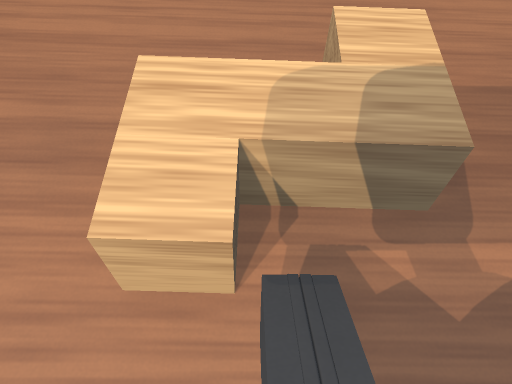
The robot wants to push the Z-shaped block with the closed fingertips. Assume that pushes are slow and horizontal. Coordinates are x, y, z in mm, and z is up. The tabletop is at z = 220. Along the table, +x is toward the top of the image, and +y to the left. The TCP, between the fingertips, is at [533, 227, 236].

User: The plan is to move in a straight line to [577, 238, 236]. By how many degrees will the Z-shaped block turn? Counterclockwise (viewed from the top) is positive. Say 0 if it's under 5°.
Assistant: -11
